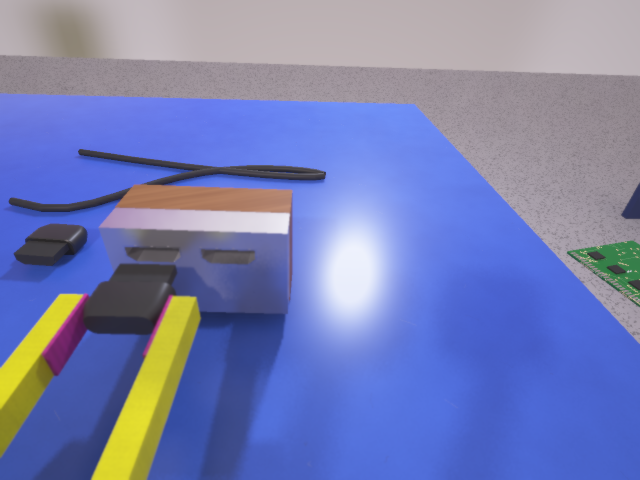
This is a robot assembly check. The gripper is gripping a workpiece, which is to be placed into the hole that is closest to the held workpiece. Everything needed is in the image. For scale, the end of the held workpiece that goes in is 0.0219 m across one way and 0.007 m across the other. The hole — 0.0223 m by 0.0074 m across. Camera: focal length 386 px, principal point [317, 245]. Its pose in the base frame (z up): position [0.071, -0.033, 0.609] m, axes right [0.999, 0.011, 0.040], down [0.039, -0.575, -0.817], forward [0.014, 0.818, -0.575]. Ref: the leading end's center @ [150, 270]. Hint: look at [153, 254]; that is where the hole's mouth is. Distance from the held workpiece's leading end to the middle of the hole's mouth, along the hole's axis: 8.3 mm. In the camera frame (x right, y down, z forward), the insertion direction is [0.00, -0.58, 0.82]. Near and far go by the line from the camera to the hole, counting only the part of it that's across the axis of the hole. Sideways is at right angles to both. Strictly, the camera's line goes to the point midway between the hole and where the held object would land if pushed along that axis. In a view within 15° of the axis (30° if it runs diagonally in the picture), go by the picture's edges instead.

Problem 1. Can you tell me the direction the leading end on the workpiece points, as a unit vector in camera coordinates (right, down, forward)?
[0.00, -0.58, 0.82]
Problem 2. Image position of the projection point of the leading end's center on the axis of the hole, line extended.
[146, 267]
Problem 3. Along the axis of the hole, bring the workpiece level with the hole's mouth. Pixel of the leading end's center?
[156, 258]
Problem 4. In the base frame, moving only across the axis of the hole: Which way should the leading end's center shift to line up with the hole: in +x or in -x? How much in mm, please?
1 mm -x
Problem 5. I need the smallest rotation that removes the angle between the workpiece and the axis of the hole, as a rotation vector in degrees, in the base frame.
[0, 0, 0]
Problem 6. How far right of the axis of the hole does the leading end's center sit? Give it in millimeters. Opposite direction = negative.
2
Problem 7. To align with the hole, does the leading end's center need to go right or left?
left
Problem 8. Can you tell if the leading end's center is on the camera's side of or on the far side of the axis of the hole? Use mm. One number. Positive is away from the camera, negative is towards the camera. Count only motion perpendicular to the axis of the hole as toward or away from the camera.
1
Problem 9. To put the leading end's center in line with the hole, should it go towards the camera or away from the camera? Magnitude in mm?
1 mm towards
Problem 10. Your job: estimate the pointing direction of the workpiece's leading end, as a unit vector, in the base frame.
[-0.01, 1.00, 0.00]
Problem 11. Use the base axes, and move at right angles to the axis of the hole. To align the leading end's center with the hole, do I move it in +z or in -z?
+z
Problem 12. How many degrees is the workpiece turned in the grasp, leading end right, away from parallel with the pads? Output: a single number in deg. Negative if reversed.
0.0
